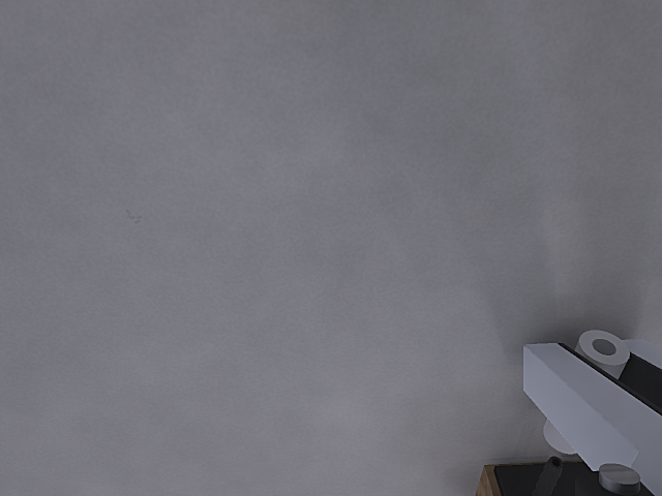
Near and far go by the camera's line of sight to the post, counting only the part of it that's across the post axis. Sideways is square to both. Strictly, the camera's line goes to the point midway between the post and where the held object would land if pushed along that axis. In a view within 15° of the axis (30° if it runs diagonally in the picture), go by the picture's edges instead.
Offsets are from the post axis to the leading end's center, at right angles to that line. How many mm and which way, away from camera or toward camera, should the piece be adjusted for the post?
4 mm toward the camera.
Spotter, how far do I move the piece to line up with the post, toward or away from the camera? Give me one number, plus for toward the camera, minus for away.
+4 mm
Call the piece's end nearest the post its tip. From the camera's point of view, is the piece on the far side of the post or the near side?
The far side
